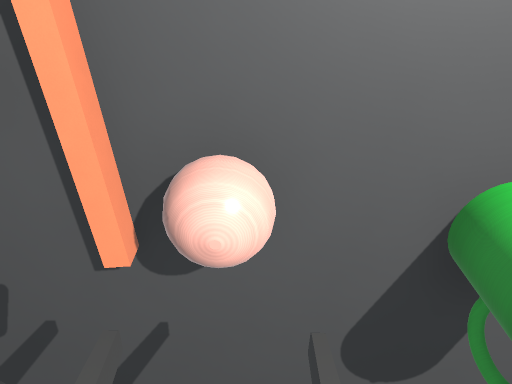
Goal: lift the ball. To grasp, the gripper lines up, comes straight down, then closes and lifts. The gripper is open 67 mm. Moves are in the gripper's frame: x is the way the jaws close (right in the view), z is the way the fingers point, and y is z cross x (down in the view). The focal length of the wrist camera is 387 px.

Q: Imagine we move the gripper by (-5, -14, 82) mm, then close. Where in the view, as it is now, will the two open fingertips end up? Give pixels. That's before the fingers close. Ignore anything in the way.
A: (154, 192) and (281, 195)

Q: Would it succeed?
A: Yes
